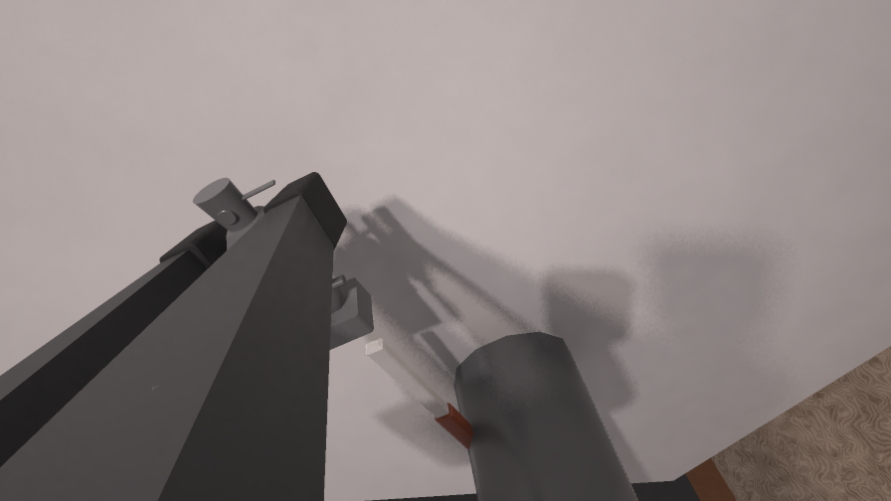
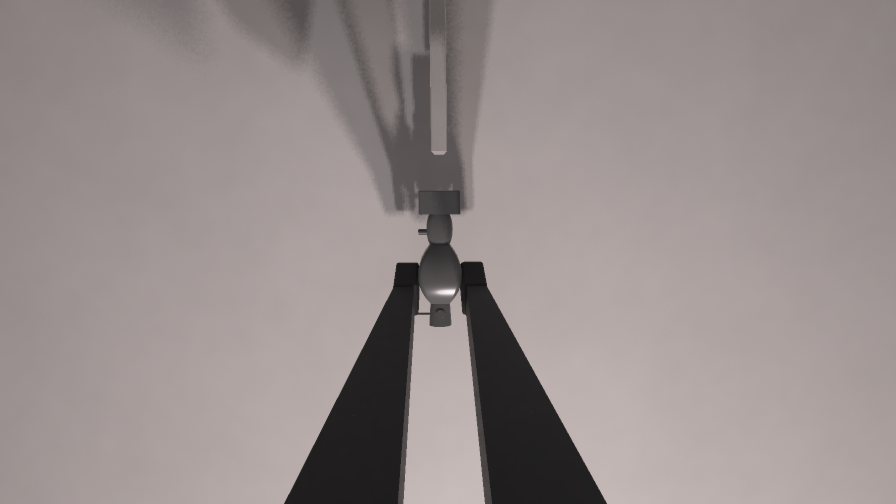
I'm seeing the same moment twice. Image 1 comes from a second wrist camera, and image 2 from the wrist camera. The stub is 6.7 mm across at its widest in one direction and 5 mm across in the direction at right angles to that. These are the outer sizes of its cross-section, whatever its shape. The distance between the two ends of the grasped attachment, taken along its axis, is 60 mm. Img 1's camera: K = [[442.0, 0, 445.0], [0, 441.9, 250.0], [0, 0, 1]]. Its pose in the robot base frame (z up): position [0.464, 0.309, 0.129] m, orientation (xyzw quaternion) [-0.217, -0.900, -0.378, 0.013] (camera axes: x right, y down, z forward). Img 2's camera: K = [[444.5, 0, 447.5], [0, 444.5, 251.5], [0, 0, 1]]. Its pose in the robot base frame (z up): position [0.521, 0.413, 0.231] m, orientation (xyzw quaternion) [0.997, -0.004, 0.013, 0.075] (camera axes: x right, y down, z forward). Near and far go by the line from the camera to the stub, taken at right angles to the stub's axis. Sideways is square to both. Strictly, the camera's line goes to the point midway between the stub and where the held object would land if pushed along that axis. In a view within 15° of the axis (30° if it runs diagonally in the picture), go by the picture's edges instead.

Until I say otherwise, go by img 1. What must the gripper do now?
It's lined up and straight, so slide it straight on.
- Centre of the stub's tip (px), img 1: (372, 344)
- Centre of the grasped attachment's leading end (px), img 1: (348, 322)
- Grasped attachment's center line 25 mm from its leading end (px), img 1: (302, 278)
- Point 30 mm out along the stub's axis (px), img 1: (323, 297)
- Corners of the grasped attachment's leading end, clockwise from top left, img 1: (325, 313), (371, 293), (374, 331), (325, 352)
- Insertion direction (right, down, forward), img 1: [0.38, 0.62, 0.69]
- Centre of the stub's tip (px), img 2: (438, 154)
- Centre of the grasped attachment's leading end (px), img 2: (439, 190)
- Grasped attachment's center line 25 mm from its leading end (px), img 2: (439, 247)
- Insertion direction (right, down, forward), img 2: [-0.01, -0.99, -0.15]
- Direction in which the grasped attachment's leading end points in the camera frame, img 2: [-0.01, -0.99, -0.15]
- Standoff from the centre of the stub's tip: 15 mm
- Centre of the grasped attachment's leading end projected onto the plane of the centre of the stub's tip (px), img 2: (438, 154)
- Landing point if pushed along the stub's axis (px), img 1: (372, 344)
